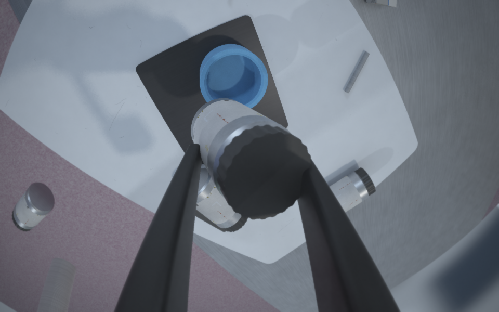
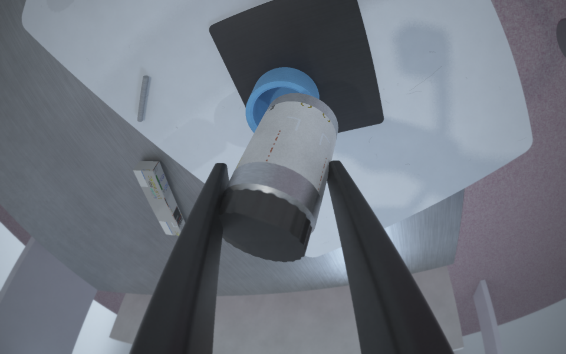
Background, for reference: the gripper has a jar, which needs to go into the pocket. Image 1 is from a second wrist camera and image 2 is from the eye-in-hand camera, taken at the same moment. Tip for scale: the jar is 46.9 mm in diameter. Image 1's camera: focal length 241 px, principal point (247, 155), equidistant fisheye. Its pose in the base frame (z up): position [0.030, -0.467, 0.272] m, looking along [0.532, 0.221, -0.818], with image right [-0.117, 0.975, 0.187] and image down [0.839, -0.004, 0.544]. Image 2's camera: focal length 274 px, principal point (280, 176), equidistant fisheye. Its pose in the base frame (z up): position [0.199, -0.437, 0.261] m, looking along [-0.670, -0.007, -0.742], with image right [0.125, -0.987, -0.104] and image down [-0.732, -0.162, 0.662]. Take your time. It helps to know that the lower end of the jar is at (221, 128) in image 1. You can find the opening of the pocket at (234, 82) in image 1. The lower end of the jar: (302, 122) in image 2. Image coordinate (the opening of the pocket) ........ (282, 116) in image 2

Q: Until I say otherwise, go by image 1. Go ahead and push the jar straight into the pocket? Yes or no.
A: No. Tilt the jar's back end 13° left and 7° away from the camera, pivoting on its leading end. Move the jar 22.2 mm right and 16.5 mm toward the camera. Then push it straight in.
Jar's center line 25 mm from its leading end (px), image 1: (231, 138)
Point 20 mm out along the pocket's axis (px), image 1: (237, 89)
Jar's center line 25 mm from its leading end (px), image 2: (292, 149)
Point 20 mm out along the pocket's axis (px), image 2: (279, 128)
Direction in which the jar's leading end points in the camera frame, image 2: [0.28, -0.75, 0.60]
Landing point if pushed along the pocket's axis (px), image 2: (304, 93)
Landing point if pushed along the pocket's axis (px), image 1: (216, 106)
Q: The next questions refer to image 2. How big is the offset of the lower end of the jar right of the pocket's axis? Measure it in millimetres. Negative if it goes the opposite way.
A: 14.8
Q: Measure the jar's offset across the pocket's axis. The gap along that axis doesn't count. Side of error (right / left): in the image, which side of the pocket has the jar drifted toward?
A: Right
